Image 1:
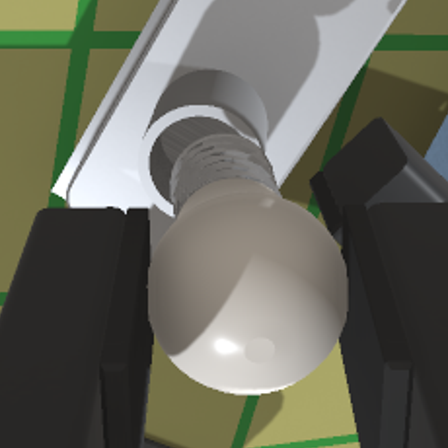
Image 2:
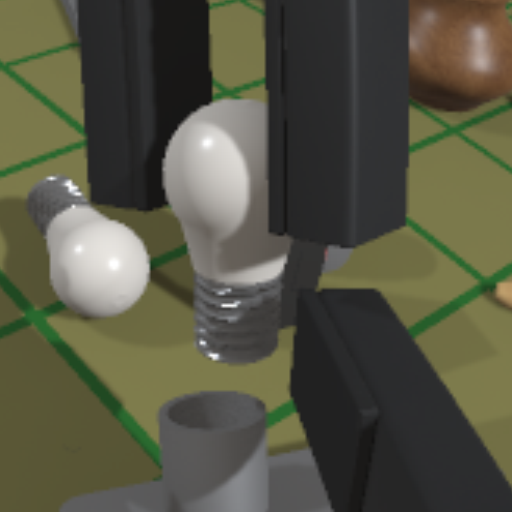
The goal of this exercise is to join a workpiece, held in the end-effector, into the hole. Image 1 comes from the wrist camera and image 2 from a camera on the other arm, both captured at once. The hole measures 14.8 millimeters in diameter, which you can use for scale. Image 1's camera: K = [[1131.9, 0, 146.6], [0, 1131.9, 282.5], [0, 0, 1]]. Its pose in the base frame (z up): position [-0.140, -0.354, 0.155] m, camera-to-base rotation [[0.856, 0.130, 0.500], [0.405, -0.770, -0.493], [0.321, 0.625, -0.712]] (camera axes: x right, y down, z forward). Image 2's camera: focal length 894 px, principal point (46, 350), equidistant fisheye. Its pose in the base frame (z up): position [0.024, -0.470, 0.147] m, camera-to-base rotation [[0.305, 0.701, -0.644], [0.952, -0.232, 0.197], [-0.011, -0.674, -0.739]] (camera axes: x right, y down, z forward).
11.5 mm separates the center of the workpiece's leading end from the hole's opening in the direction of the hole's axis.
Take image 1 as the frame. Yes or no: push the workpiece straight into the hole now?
No. Tilt the workpiece's rear end 10° left and 3° towards the camera, pivoting on its leading end. Move the workpiece 3.1 mm left and 3.2 mm away from the camera. Then push it straight in.
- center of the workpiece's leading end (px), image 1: (220, 178)
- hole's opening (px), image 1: (200, 165)
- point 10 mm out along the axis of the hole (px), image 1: (194, 191)
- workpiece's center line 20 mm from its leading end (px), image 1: (237, 254)
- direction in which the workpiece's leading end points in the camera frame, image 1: [-0.04, -0.52, 0.85]
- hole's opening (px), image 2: (211, 410)
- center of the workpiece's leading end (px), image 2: (236, 344)
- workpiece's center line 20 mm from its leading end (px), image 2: (238, 228)
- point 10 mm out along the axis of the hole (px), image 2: (208, 354)
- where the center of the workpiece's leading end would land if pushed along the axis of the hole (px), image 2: (239, 410)
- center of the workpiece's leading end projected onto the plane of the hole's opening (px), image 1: (226, 149)
